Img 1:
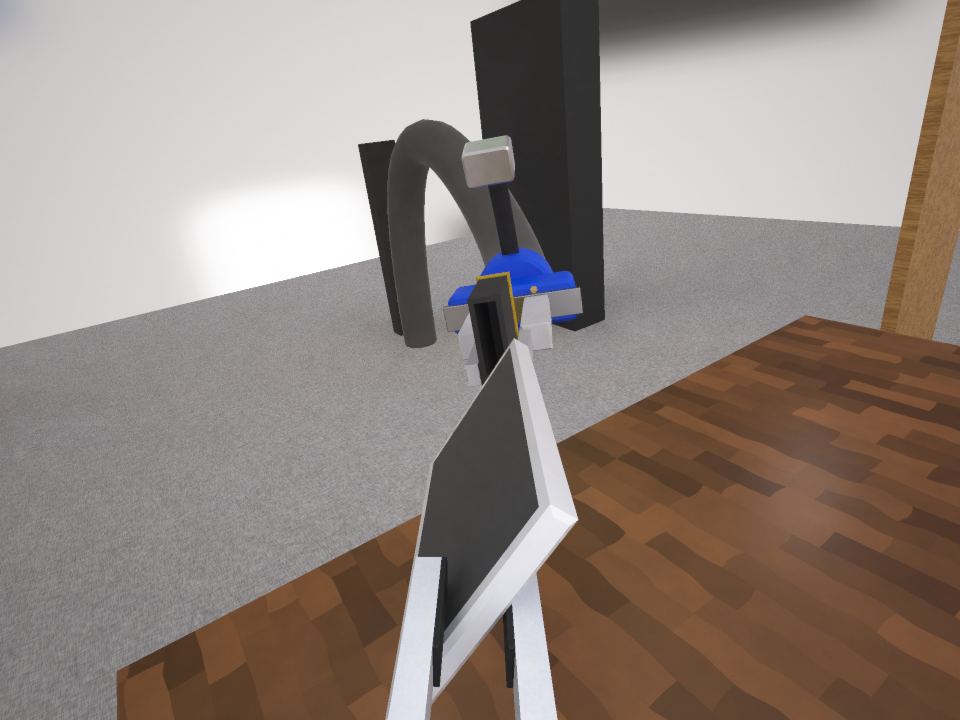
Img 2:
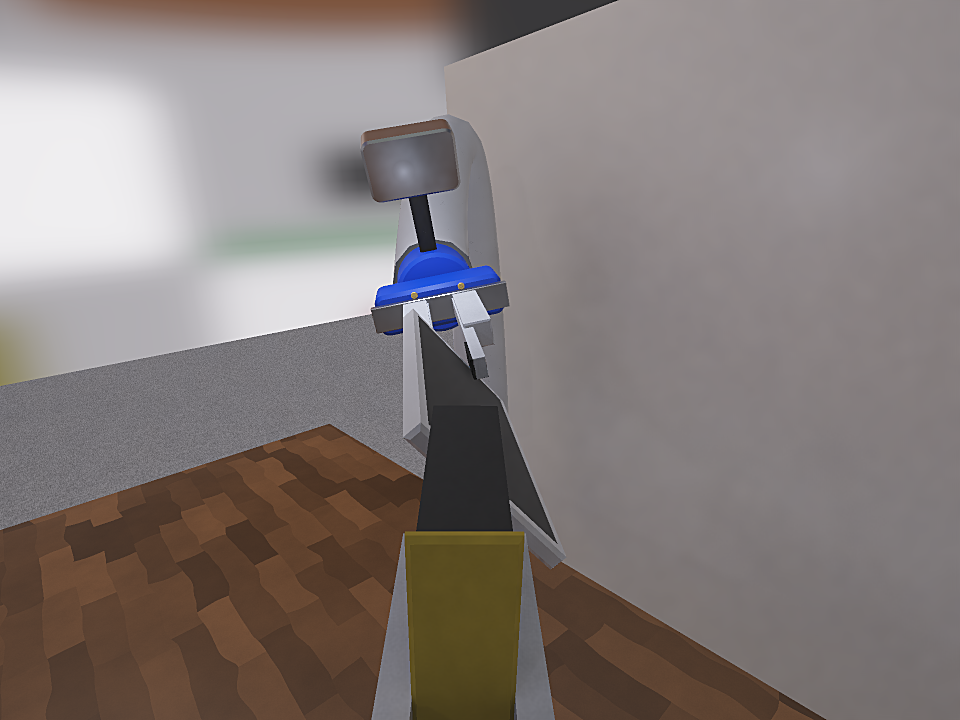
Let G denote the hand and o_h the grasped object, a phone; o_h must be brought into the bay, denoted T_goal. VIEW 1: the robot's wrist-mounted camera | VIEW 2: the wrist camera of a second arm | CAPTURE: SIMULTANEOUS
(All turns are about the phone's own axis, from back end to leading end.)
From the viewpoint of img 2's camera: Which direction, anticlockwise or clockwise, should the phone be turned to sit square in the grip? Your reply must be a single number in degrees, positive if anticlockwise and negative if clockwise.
-30.7
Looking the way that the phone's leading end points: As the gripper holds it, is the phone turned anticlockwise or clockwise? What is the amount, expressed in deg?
clockwise, 30.7°
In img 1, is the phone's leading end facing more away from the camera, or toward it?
away
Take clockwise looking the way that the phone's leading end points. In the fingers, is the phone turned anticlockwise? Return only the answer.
no
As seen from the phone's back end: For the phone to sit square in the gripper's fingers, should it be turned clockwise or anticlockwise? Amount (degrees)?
anticlockwise, 30.7°
